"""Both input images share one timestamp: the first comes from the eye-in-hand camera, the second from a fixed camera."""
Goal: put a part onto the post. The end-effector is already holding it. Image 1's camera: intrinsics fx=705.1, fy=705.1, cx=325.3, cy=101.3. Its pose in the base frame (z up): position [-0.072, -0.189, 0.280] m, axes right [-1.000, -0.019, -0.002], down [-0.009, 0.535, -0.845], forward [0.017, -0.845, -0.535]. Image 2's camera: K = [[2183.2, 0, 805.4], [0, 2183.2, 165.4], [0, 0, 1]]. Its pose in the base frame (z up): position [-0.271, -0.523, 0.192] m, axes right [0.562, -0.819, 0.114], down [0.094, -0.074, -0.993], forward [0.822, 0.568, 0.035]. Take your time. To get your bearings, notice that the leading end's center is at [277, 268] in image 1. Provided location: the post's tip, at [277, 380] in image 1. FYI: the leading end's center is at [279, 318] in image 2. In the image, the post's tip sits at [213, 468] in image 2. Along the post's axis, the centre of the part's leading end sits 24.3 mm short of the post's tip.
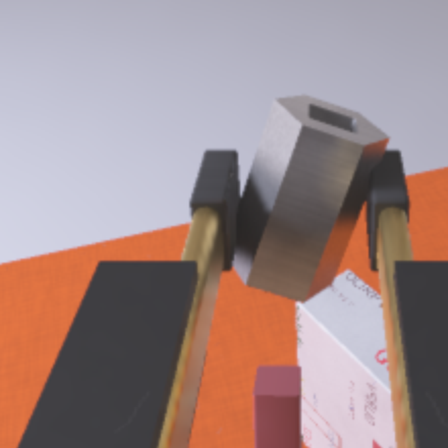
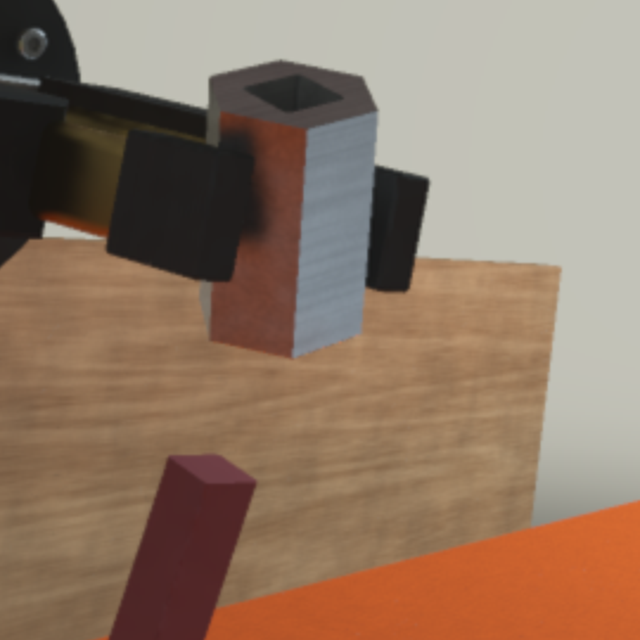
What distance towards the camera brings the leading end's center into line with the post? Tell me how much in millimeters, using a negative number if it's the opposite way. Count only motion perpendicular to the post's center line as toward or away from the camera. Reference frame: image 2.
-2

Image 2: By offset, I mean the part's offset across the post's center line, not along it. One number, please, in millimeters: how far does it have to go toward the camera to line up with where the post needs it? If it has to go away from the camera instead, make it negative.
-2 mm

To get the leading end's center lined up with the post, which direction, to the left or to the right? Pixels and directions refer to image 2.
Left

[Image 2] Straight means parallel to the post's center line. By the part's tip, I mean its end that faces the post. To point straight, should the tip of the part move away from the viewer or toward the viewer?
toward

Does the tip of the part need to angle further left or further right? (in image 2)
Further left
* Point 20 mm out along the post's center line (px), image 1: [276, 296]
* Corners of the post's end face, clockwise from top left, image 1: [257, 365], [301, 365], [299, 395], [252, 395]
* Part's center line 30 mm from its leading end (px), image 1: [325, 137]
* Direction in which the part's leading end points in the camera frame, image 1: [-0.33, 0.91, 0.25]
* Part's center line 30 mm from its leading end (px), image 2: [291, 121]
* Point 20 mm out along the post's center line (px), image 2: [256, 338]
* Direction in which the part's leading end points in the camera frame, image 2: [-0.15, 0.91, 0.39]
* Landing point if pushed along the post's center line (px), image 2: [226, 478]
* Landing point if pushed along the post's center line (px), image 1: [279, 370]

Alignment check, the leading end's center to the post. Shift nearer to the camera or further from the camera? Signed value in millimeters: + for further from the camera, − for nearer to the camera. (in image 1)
-3
